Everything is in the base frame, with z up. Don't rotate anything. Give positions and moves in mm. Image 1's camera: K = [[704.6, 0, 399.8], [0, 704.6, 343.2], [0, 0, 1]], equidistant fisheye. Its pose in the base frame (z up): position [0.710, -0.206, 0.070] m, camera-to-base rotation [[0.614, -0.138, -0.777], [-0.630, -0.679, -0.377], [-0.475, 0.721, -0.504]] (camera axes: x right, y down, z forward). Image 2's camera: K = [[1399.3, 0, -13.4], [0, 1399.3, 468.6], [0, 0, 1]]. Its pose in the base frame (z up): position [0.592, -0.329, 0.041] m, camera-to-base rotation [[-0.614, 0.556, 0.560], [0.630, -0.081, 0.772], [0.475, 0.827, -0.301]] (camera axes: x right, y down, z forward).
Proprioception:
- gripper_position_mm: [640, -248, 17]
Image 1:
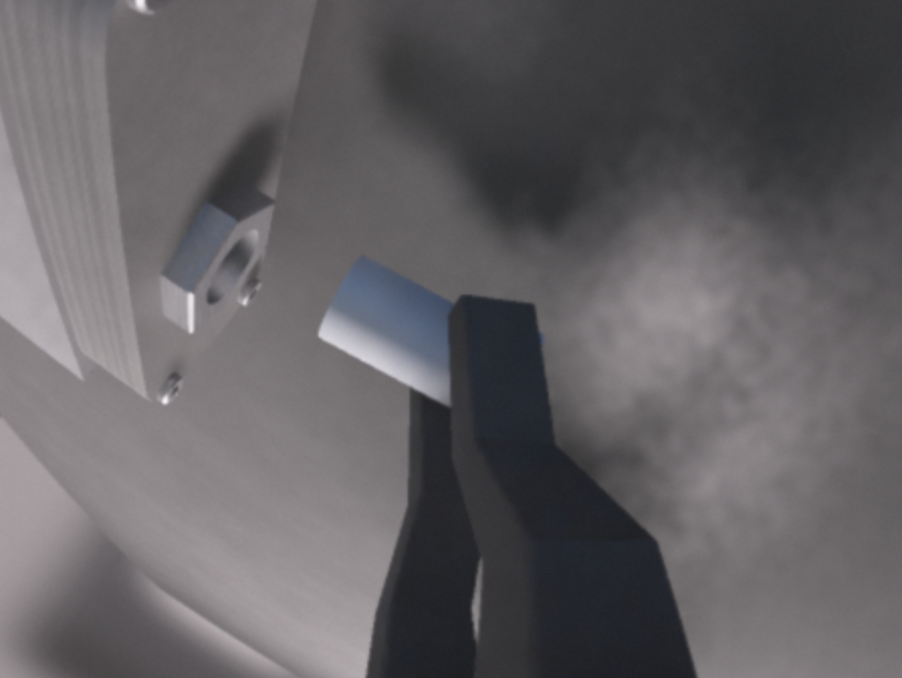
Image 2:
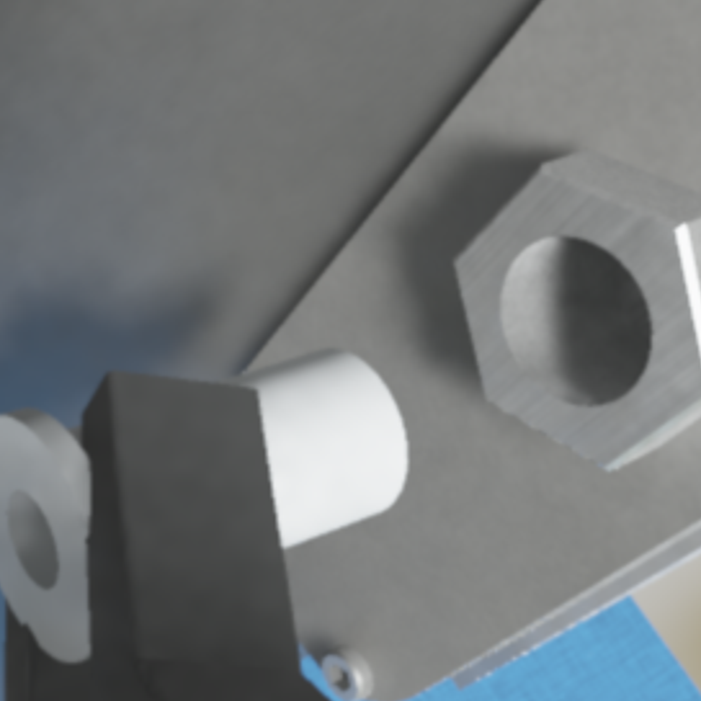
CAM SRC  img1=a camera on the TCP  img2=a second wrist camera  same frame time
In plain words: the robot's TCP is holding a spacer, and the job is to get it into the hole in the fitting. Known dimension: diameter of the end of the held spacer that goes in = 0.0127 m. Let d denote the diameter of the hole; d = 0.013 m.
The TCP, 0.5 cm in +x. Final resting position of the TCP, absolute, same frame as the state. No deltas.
[645, -248, 17]
